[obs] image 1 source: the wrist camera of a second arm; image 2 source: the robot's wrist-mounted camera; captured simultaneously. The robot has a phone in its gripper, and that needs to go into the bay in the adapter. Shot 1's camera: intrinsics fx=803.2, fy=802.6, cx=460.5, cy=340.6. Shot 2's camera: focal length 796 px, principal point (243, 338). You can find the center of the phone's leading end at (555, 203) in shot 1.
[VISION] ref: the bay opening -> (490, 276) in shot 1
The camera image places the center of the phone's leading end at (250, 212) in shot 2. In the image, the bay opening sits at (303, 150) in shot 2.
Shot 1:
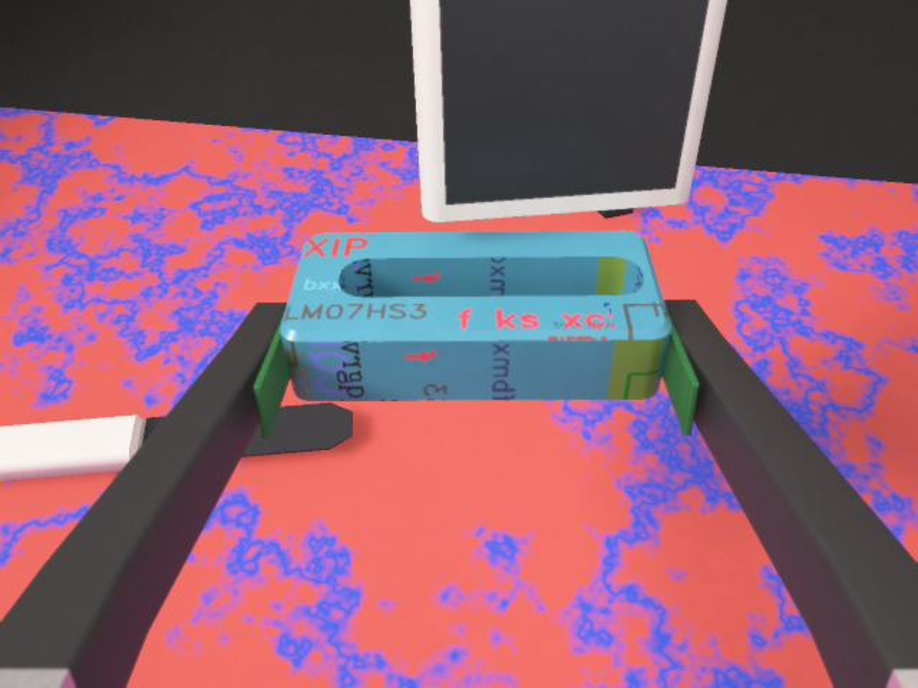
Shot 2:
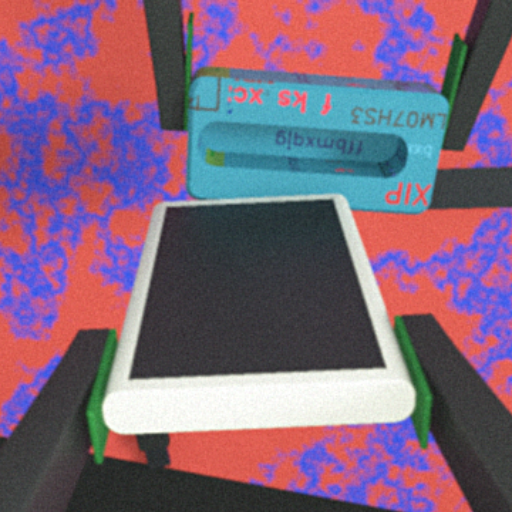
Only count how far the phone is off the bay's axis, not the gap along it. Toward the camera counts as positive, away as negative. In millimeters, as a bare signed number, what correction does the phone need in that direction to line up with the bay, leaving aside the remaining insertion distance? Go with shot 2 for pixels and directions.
17

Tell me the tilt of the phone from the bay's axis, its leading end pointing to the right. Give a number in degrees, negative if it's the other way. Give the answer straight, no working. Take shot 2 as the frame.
0.0

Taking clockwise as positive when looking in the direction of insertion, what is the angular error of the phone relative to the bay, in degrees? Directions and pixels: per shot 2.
-7.0°
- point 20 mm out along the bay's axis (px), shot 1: (491, 203)
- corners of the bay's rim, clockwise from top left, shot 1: (343, 258), (637, 256), (648, 295), (335, 297)
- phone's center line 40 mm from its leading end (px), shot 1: (567, 44)
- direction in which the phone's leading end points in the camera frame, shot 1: [0.02, 0.76, 0.65]
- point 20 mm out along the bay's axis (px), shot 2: (308, 167)
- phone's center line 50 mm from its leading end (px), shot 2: (252, 273)
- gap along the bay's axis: 7 mm
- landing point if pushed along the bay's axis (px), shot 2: (249, 205)
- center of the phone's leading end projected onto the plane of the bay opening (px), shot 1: (554, 227)

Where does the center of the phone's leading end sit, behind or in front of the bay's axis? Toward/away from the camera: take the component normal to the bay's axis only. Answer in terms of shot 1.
behind

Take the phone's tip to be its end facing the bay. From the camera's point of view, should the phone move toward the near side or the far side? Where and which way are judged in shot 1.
Toward the near side.
